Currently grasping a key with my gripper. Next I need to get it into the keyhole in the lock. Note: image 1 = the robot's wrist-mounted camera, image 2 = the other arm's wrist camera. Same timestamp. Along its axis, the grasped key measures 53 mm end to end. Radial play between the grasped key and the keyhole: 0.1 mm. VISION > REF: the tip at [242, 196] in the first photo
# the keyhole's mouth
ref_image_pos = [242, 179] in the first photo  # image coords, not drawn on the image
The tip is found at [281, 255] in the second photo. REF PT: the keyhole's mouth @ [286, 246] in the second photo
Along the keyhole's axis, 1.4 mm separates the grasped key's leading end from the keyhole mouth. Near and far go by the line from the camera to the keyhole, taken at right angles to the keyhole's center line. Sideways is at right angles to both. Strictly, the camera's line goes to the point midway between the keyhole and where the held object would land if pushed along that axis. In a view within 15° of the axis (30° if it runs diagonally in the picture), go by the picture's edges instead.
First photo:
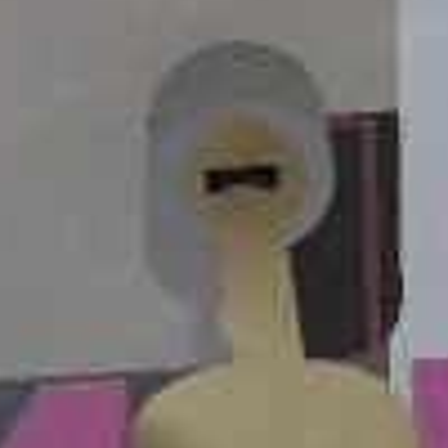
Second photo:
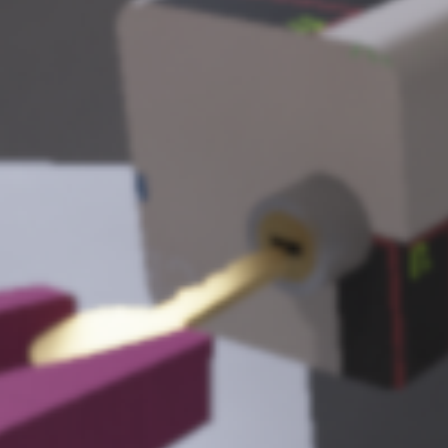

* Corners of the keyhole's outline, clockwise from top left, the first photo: [204, 169], [278, 164], [279, 189], [206, 194]
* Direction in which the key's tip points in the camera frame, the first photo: [0.00, -0.50, 0.87]
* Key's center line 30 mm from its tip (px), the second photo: [162, 324]
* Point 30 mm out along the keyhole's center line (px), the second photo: [166, 314]
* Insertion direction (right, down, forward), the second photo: [0.61, -0.38, 0.70]
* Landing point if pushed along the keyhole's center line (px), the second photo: [286, 252]
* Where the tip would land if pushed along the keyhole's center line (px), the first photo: [242, 189]
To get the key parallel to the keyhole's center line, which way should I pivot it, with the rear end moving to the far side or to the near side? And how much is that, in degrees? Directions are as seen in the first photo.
0°
